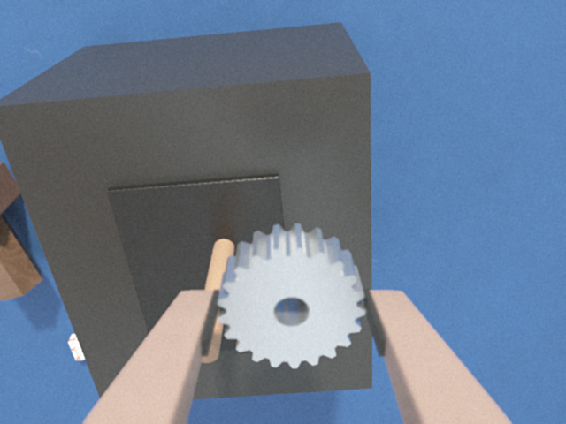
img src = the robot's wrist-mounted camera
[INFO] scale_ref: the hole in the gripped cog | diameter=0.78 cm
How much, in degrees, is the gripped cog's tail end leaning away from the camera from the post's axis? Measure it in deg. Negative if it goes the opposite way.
-3

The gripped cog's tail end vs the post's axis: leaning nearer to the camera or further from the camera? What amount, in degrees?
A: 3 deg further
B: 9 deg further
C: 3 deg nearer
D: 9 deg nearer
C

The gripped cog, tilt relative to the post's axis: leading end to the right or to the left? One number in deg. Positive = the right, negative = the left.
0

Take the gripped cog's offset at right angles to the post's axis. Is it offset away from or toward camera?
Toward
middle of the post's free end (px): (205, 353)
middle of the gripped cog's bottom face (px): (290, 283)
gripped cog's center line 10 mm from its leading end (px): (291, 310)
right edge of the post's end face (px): (218, 354)
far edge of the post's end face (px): (204, 362)
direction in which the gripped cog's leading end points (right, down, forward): [-0.01, -0.44, 0.90]
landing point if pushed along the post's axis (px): (290, 275)
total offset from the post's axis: 34 mm
